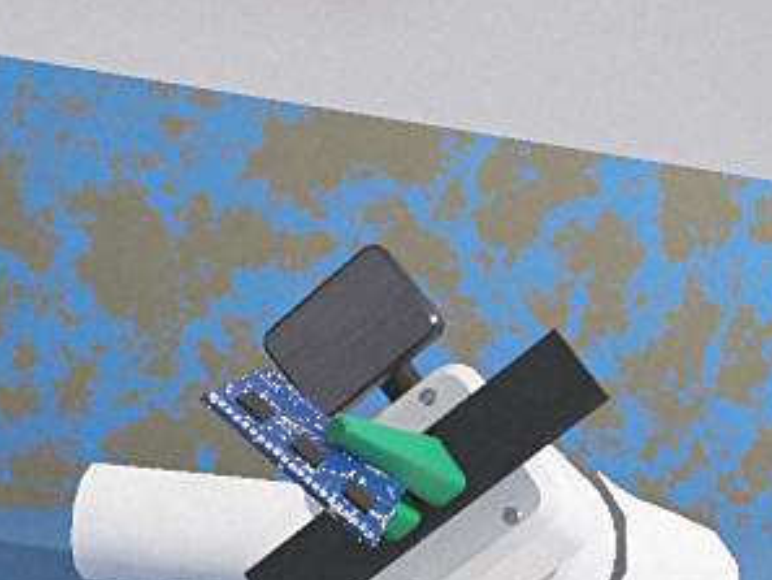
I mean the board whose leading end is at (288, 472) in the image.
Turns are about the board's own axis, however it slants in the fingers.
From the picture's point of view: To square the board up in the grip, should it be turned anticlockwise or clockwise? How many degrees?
clockwise, 10°
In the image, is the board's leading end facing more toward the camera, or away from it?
toward
